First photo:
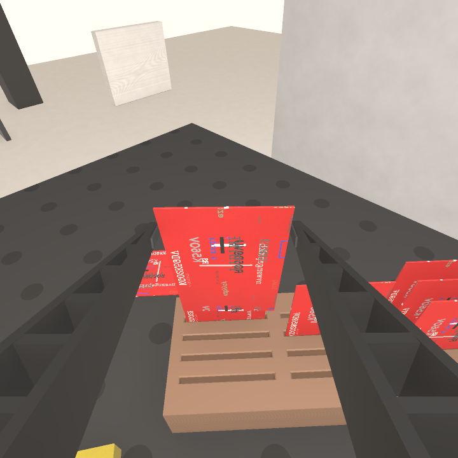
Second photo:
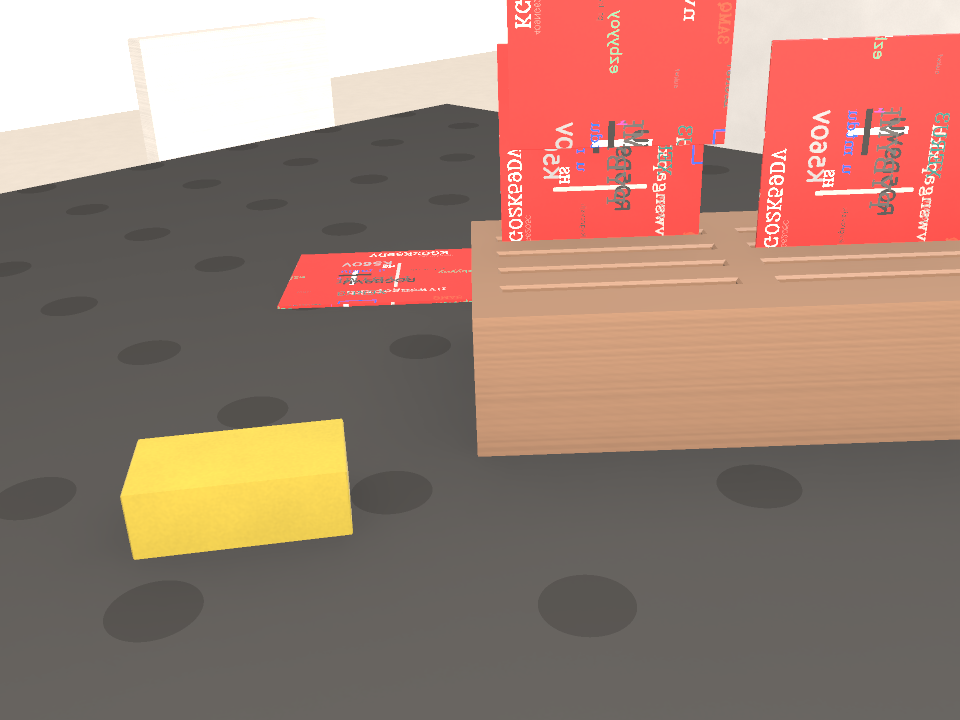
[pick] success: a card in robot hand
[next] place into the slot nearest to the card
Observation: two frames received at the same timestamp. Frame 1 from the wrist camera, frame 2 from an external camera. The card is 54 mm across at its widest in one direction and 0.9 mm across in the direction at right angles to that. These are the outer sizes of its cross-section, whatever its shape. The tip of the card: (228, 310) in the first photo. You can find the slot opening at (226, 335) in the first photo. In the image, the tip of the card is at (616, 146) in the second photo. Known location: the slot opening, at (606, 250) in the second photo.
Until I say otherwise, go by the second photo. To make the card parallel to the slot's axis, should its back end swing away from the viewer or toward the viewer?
Away

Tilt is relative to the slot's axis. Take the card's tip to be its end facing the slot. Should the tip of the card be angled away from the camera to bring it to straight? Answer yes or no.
no

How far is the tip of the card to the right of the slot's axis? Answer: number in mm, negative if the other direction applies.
+2.2

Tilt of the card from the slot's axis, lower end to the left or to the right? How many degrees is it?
0°

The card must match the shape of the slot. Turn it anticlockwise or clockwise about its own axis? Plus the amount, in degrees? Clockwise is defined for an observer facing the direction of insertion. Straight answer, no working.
2° anticlockwise

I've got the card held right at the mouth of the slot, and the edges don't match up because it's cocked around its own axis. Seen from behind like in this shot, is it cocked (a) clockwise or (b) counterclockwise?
a

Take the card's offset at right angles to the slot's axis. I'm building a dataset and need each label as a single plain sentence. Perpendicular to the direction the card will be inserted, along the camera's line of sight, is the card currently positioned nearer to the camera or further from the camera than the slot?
It is positioned further from the camera.
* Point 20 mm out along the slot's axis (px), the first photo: (225, 319)
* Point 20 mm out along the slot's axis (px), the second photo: (607, 175)
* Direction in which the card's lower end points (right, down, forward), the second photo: [0.04, 0.87, 0.50]
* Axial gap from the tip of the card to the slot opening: 26.8 mm
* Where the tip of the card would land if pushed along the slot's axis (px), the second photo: (614, 247)
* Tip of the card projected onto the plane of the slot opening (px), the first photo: (229, 332)

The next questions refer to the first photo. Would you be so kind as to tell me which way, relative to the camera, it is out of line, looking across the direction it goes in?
Away from the camera

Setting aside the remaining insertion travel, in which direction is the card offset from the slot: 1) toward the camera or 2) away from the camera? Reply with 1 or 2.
2
